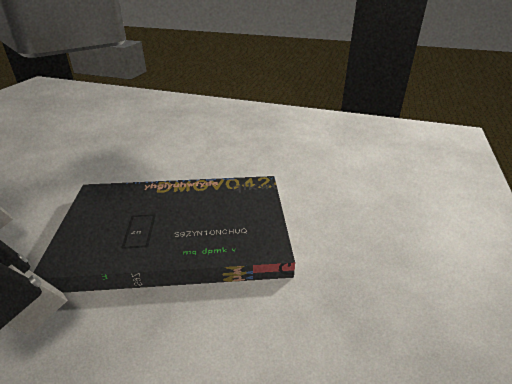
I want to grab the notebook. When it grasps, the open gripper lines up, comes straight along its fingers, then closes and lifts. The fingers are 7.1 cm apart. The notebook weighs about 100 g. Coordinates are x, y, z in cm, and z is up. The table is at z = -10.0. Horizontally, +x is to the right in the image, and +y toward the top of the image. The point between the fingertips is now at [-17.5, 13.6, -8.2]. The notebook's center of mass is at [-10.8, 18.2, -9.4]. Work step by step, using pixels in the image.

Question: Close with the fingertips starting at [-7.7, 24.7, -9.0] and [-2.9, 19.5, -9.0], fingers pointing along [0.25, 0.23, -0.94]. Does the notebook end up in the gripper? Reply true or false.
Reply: Open fingertips: [231, 165] and [303, 206]
Their height above the table: 1.0 cm
Way in: clear.
The fingers overlap it by 0.5 cm from their tips.
They meet a corner or a slope.
That's too steep for friction to hold.
Answer: false
